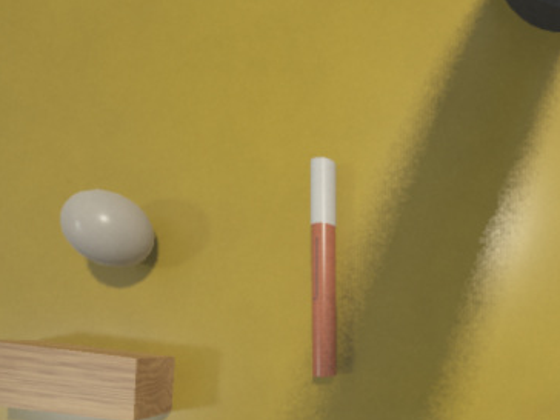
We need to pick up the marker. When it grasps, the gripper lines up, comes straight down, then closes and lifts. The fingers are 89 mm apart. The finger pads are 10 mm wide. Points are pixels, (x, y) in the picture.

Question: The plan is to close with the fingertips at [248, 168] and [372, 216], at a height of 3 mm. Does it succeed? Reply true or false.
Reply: true
